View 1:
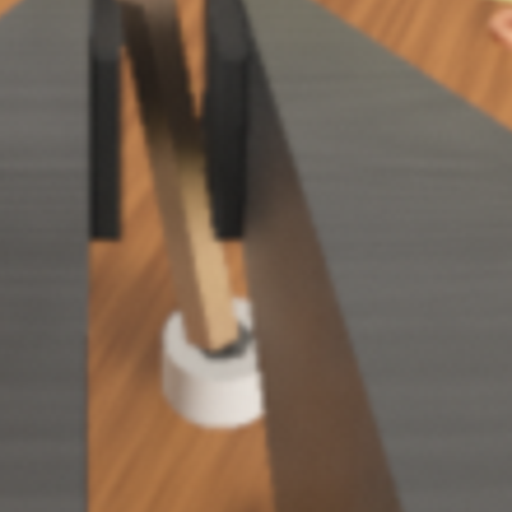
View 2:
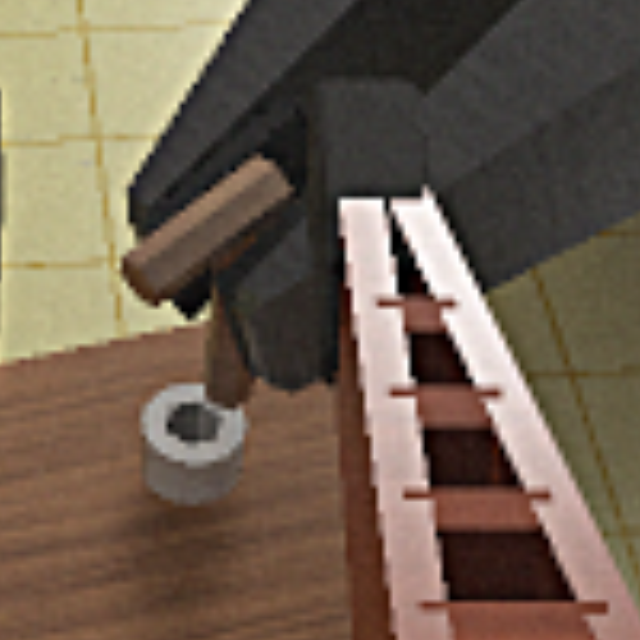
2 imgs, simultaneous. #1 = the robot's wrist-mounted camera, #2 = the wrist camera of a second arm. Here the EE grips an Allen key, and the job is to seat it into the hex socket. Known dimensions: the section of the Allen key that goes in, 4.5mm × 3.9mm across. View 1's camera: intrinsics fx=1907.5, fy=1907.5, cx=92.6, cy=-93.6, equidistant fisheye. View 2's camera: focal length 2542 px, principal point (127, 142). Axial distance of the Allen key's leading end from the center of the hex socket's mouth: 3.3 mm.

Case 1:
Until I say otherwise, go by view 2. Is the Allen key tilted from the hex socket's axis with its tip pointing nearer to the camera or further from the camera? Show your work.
If it were straight, the Allen key would be seen about 41° from end-on
It's seen about 27° from end-on
Its rear end leans 41 - 27 = 14° nearer to the camera, so its tip points further from the camera
Answer: further

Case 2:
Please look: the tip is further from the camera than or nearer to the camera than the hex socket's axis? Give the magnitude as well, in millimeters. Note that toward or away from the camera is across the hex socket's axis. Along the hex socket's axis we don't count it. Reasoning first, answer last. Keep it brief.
View 2: tip at (227, 389), hex socket at (193, 423)
View 1: tip at (212, 334), hex socket at (222, 338)
Let g be the gap along the axis, d the offset away from view 2's camera, and s the offset to the right in view 2
s ≈ 2.6 mm
In view 2 it looks 3.1 mm out along the axis: 0.65 g + 0.76 d - 0.01 s = 3.1
In view 1 it looks 0.2 mm out along the axis: 0.67 g - 0.48 d - 0.56 s = 0.2
Solving: g = 3.4 mm, d = 1.2 mm
Answer: 1.2 mm further
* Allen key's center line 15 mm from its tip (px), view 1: (179, 169)
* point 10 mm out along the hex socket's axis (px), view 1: (228, 247)
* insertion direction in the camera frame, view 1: [0.00, 0.82, 0.57]
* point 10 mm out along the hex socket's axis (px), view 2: (200, 344)
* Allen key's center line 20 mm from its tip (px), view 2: (241, 274)
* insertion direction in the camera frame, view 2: [-0.03, 0.73, 0.69]
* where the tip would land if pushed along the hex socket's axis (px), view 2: (224, 414)
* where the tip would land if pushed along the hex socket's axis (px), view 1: (210, 363)

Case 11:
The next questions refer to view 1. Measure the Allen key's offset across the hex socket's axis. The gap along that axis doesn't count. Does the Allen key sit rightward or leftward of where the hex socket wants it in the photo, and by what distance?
Leftward, 0.8 mm

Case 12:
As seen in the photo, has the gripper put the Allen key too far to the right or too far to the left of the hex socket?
It has put it too far to the left.
